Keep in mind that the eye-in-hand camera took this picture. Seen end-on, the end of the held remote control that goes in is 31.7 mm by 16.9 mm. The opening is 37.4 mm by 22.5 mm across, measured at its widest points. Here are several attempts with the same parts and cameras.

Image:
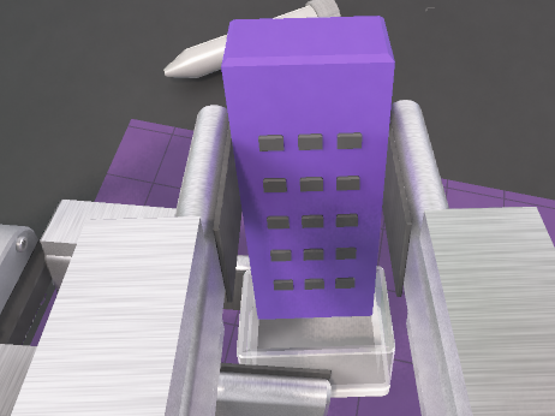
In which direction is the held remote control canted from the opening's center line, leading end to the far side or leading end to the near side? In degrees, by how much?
0°

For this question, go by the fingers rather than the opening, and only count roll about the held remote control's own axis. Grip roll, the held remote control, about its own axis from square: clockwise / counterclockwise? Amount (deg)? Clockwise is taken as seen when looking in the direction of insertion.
0°

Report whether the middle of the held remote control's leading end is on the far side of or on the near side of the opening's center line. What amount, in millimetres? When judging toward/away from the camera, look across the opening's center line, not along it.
0.0 mm
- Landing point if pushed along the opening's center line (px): (315, 308)
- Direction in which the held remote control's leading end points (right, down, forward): [0.01, 0.77, 0.64]

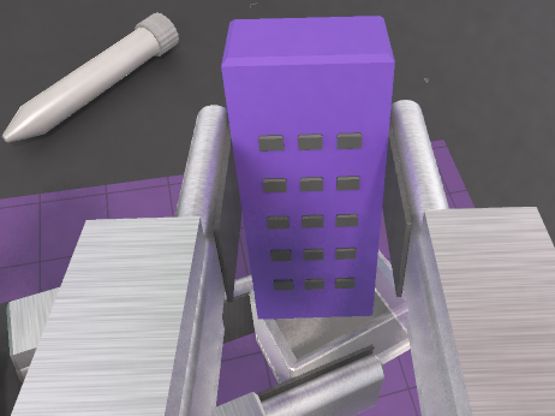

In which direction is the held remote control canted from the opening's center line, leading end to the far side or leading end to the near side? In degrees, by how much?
0°

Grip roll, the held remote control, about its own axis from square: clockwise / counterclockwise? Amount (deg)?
0°

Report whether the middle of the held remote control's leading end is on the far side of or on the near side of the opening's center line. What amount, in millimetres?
4.4 mm to the near side
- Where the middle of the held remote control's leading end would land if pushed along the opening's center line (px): (315, 309)
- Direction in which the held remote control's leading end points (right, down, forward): [0.01, 0.77, 0.64]

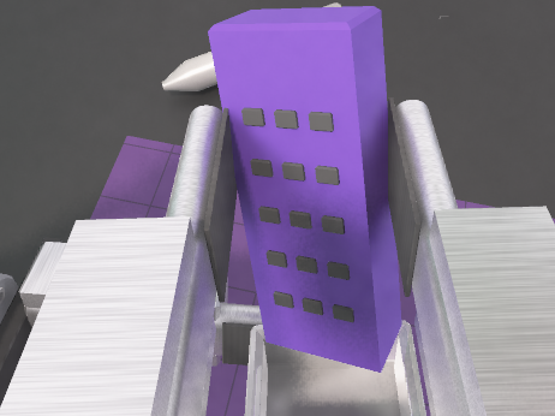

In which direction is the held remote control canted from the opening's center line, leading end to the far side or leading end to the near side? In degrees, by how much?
17° to the near side

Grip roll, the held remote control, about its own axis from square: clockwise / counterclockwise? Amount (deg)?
26° clockwise

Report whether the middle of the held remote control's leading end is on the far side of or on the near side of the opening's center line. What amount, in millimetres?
7.1 mm to the far side
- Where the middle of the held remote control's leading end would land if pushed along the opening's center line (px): (334, 347)
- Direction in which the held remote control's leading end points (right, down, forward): [0.11, 0.92, 0.38]

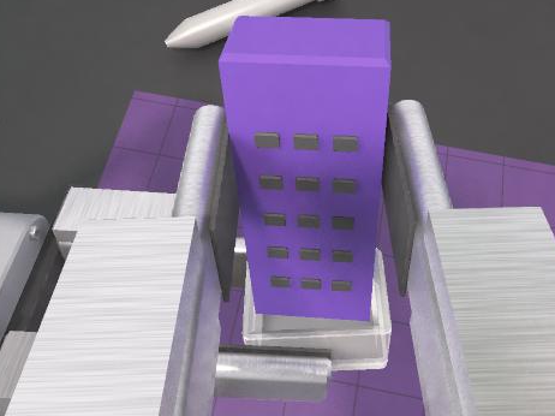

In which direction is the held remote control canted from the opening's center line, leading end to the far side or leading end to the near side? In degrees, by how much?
6° to the near side

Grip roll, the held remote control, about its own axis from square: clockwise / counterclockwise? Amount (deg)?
6° clockwise

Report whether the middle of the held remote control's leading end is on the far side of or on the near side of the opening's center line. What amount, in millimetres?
7.3 mm to the near side
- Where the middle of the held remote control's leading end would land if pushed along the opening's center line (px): (316, 312)
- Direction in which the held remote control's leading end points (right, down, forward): [0.01, 0.77, 0.64]
